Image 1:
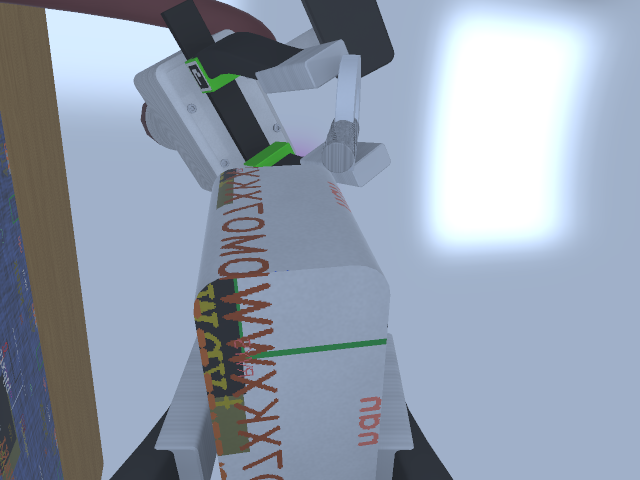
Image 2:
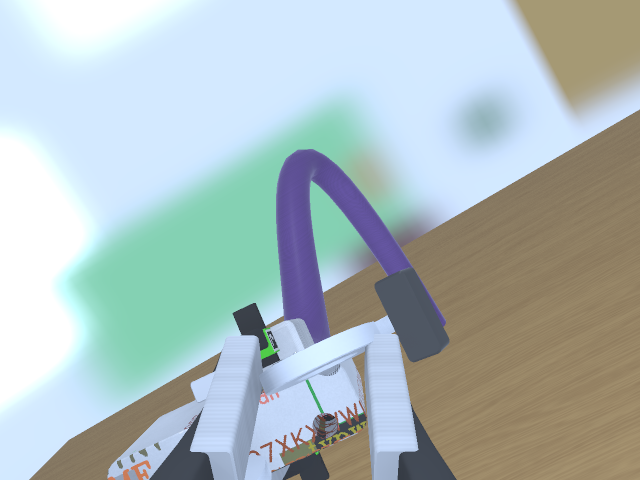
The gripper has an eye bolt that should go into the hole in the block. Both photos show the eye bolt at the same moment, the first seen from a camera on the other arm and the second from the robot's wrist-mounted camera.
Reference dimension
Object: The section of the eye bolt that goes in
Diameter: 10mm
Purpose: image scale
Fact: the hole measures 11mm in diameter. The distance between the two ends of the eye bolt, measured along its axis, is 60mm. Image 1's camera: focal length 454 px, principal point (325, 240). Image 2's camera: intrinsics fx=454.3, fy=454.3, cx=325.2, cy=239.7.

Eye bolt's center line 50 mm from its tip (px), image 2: (319, 357)
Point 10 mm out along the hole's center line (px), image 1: (249, 214)

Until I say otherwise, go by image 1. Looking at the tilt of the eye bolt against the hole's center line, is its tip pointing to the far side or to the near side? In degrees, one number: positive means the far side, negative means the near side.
3

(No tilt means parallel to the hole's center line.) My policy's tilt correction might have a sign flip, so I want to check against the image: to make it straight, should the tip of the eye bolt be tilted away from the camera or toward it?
The tip should be tilted toward the camera.

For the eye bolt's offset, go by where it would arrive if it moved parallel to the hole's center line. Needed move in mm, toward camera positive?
-8.5 mm
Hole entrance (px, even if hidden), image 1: (250, 229)
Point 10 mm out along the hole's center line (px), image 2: (324, 435)
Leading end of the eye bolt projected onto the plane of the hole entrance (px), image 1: (346, 173)
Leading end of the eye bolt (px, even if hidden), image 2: (328, 363)
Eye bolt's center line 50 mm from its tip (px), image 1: (351, 105)
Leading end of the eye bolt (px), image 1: (337, 158)

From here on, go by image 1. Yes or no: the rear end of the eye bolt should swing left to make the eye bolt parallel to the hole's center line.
Yes
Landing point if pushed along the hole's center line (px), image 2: (329, 354)
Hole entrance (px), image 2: (325, 425)
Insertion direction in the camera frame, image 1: [0.16, 0.46, -0.87]
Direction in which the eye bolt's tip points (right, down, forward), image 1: [-0.13, 0.56, -0.82]

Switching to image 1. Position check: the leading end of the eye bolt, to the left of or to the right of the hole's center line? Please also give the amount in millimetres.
Right, 29.1 mm

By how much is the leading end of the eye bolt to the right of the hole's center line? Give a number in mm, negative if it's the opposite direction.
29.1
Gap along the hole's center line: 13.2 mm
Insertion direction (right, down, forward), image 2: [0.03, 0.00, 1.00]
